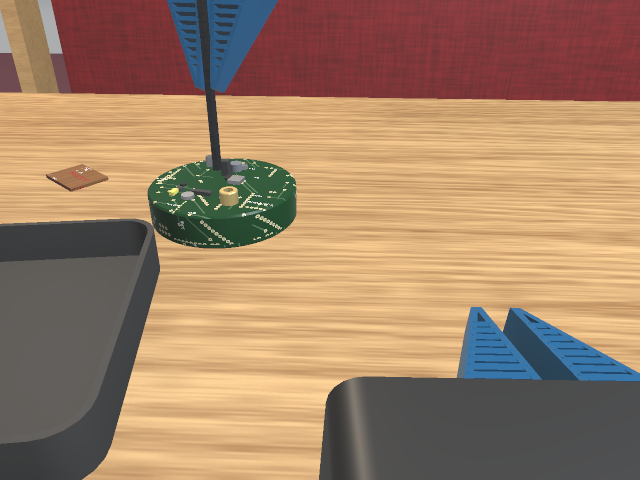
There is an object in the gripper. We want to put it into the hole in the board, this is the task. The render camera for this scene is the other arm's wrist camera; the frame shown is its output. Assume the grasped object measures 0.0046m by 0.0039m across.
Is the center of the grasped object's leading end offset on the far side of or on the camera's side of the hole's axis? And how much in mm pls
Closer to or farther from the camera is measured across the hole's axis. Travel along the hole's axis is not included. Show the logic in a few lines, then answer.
Lower end at x=217, y=169, hole at x=228, y=189
Gap along the axis ≈ 14.4 mm
Pushed straight in, it lands at x=220, y=197
Its miss has a component of 7.3 px towards the camera
Scale that way ≈ 0.86 px/mm
Offset = 7.3 / 0.86 = 8.5 mm
Final answer: camera's side, 8.5 mm

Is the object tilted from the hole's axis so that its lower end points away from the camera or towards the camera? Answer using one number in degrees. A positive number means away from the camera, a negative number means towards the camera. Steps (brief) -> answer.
If it were straight, the object would be seen about 68° from end-on
It's seen about 68° from end-on
Its top leans 68 - 68 = 0°
Final answer: 0

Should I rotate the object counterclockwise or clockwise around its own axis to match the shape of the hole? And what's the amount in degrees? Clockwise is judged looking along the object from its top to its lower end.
Can't tell exactly from this view: probably between 17° clockwise and 29° counterclockwise. I'd look again from closer, or from another side.

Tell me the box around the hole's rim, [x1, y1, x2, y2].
[223, 187, 233, 192]

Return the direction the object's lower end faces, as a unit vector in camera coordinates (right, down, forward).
[0.00, 0.87, 0.49]

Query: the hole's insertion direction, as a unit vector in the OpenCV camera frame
[0.00, 0.87, 0.49]

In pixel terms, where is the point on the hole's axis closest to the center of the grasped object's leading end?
x=226, y=162

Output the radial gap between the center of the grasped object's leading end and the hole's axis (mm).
9.4 mm
